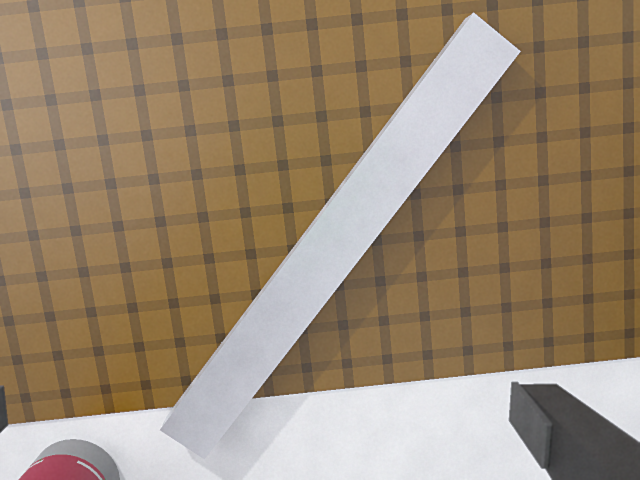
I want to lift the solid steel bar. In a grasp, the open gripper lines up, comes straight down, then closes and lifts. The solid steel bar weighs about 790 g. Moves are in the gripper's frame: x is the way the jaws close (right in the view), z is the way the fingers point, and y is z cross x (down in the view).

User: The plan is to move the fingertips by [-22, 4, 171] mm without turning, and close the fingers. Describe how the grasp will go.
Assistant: A finger hits the solid steel bar on the way in.

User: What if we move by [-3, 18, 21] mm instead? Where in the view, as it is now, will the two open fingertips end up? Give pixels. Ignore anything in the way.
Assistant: [48, 435] and [465, 431]

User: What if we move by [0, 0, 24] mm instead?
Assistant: [58, 358] and [475, 355]
